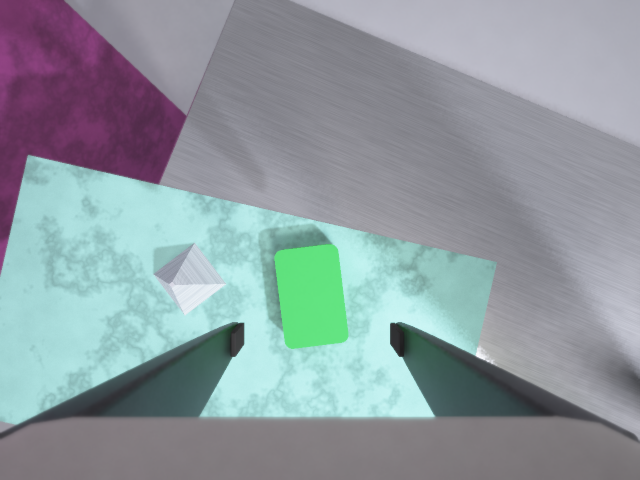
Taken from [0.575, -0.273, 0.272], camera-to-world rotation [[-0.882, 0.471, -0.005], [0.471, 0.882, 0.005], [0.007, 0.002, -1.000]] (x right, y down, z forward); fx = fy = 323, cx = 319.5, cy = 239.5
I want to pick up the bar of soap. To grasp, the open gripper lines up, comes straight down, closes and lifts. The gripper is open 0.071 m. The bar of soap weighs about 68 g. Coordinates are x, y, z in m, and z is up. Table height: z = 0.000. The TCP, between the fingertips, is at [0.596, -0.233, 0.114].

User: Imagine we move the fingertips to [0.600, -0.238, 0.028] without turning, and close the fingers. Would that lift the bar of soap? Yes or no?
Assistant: No

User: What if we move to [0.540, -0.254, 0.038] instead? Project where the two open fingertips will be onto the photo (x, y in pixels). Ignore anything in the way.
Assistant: [323, 240] and [421, 240]

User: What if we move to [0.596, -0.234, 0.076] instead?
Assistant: [257, 312] and [374, 312]

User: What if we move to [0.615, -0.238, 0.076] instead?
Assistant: [228, 321] and [345, 321]

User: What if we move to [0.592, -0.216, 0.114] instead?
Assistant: [269, 358] and [414, 358]

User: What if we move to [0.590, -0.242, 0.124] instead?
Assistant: [241, 314] and [396, 315]

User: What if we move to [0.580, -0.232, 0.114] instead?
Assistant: [274, 319] and [420, 319]

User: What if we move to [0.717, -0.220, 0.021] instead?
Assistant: [142, 386] and [234, 386]
